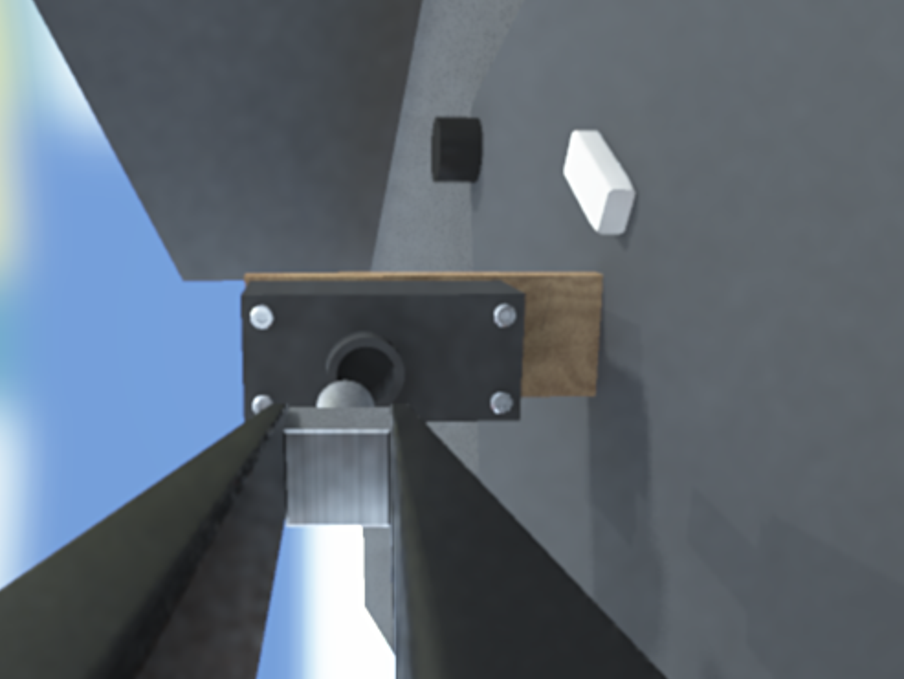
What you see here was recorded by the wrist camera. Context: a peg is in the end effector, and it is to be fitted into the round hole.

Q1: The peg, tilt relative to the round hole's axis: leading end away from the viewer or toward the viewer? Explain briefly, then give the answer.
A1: Leading end at [345, 407]
30 mm back along its center line: [339, 465]
If it were straight, that would be at [351, 455]
The difference has a component of 7.3 px away from the viewer
At about 5.14 px/mm, that's 7.3 / 5.14 = 1.4 mm
Its tail end leans asin(1.4 / 30) = 3° that way, so its leading end points toward the viewer
=> toward
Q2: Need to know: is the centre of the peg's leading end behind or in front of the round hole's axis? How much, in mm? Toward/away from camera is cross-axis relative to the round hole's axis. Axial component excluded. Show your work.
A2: Leading end at [345, 407], round hole at [365, 375]
Gap along the axis ≈ 20.2 mm
Pushed straight in, it lands at [342, 384]
Its miss has a component of 4.2 px away from the viewer
Scale that way ≈ 3.89 px/mm
Offset = 4.2 / 3.89 = 1.1 mm
=> behind, 1.1 mm
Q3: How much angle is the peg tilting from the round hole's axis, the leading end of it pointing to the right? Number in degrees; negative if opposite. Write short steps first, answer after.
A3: Leading end at [345, 407]
30 mm back along its center line: [339, 465]
If it were straight, that would be at [351, 455]
The difference has a component of 14.3 px to the left
At about 5.43 px/mm, that's 14.3 / 5.43 = 2.6 mm
Its tail end leans asin(2.6 / 30) = 5° that way, so its leading end points to the right
=> 5
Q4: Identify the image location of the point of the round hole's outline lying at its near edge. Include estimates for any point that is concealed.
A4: [360, 346]
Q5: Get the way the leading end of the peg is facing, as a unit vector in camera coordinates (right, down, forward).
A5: [0.00, -0.25, 0.97]
